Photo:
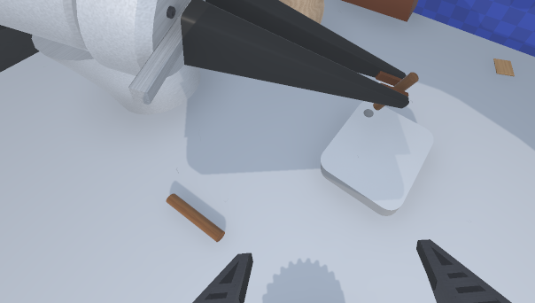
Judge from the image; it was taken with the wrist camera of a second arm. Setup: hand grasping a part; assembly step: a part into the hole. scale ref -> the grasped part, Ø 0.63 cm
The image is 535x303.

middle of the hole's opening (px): (368, 113)
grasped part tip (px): (377, 106)
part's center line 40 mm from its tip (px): (411, 78)
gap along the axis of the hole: 9.3 mm
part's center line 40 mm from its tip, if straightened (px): (388, 65)
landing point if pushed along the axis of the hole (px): (374, 113)

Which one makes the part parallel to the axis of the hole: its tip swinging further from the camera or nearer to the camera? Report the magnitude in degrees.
nearer, 5 deg
